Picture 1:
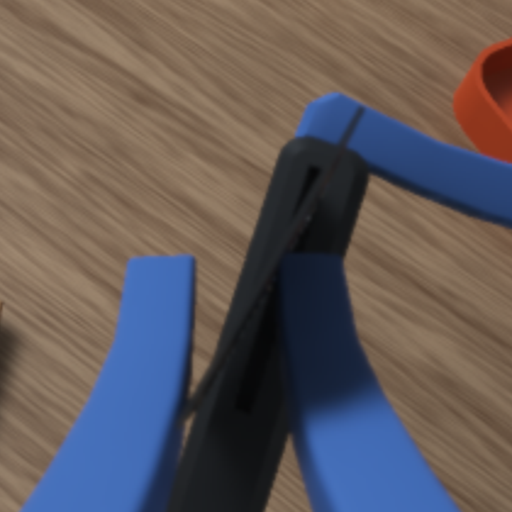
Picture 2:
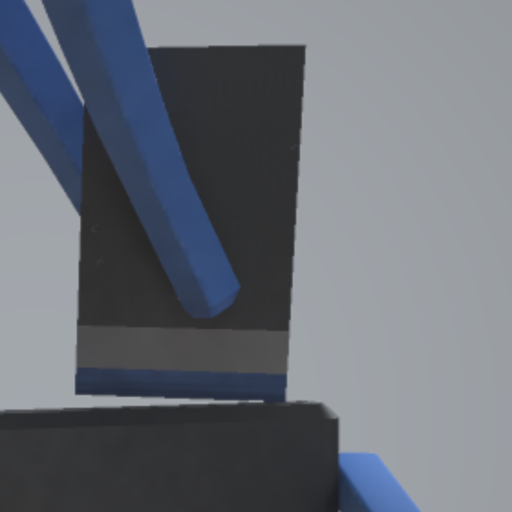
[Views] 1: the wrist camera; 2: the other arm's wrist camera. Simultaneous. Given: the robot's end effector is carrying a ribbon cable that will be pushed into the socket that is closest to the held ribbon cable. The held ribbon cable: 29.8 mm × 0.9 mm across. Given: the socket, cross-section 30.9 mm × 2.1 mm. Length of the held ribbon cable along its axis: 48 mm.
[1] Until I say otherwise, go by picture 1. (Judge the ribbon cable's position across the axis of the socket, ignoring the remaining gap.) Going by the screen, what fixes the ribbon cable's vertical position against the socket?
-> Bring it higher

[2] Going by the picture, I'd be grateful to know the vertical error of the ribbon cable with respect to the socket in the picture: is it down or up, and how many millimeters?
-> Down, 1.1 mm

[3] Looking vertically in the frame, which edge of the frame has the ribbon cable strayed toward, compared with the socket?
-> The bottom edge

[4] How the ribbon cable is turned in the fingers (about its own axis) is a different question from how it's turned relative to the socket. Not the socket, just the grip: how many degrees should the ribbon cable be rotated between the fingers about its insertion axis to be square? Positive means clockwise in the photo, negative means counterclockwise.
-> -31.0°

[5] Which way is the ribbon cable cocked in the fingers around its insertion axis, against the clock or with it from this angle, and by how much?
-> With the clock, 31.0°

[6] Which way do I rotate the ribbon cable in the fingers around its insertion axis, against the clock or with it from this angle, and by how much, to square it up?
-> Against the clock, 31.0°

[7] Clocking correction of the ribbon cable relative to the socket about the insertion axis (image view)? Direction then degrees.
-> CCW 12.2 deg

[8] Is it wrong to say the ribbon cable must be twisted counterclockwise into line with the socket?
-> No

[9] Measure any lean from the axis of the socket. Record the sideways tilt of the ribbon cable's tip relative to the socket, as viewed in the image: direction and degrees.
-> Left, 2.8°

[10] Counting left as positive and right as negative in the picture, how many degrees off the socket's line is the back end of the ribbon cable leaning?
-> -2.8°

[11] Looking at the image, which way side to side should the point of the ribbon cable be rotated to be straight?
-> Right

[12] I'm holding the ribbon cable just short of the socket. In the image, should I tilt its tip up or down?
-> Up

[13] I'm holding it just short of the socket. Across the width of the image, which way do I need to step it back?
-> To the right.

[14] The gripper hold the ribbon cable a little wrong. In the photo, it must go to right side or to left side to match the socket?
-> Right side

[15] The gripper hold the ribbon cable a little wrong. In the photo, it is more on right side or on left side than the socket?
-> Left side
